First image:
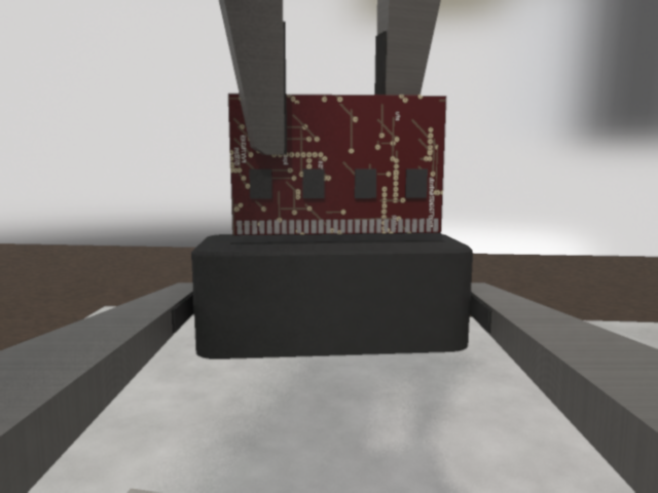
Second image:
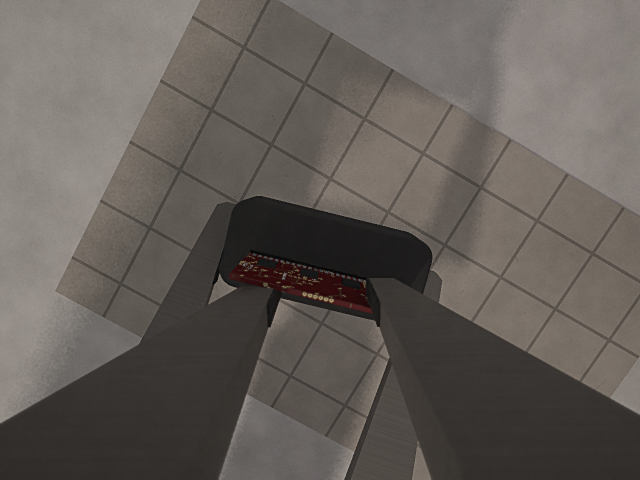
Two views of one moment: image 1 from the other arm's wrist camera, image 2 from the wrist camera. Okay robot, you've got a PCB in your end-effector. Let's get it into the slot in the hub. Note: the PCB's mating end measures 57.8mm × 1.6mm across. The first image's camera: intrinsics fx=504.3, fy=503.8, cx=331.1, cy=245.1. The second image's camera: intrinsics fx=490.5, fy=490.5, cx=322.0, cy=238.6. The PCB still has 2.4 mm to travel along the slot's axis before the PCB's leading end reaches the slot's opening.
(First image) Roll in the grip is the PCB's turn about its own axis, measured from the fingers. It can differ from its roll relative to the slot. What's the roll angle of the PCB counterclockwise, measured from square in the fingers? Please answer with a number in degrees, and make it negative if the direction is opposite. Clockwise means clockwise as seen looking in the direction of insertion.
-14

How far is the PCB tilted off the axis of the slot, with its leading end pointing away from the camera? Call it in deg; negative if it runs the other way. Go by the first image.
0
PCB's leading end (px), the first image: (338, 233)
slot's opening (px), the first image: (339, 242)
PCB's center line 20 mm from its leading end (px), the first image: (338, 160)
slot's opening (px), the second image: (329, 272)
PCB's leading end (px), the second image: (328, 273)
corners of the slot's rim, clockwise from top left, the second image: (250, 250), (409, 288), (407, 294), (249, 256)
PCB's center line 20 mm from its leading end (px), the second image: (329, 286)
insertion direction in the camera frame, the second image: [0.00, -0.13, 0.99]
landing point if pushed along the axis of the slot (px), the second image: (328, 272)
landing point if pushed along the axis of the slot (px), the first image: (338, 242)
